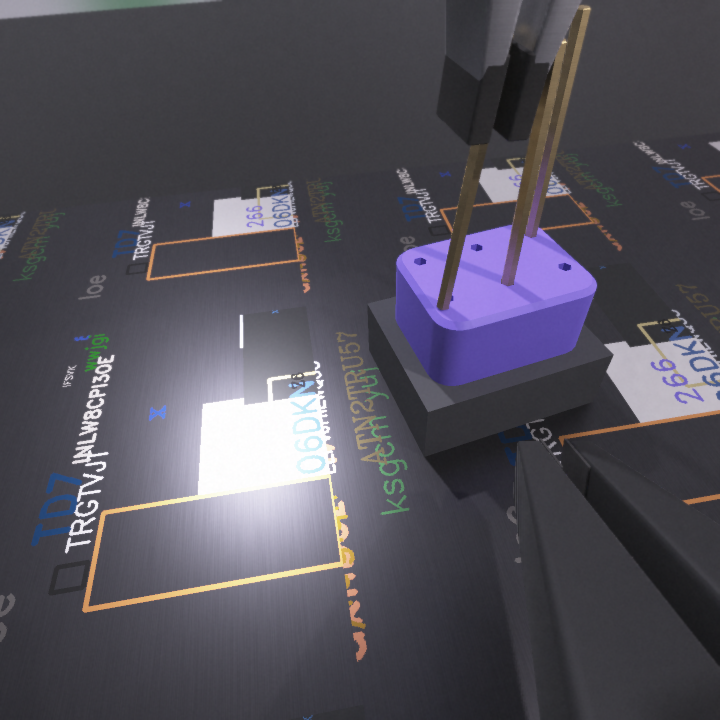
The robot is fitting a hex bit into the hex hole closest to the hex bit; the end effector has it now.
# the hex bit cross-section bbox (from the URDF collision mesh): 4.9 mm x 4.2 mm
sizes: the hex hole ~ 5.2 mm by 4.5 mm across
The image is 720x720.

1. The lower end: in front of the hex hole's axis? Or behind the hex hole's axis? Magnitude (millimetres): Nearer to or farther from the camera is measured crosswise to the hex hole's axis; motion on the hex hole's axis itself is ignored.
in front, 5.2 mm
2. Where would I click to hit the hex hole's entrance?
(446, 297)
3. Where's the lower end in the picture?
(442, 306)
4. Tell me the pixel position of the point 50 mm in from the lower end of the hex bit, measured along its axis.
(474, 166)
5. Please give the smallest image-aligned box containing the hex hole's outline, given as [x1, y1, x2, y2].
[440, 293, 453, 302]
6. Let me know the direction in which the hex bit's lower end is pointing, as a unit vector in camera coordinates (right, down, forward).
[-0.06, 0.69, 0.73]
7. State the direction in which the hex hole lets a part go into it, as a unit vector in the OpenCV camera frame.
[0.04, 0.69, 0.72]
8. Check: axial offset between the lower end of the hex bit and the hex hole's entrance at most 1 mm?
yes
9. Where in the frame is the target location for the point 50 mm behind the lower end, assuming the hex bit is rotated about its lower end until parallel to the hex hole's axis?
(456, 166)
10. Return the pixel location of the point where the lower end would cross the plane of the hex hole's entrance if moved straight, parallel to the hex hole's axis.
(442, 307)
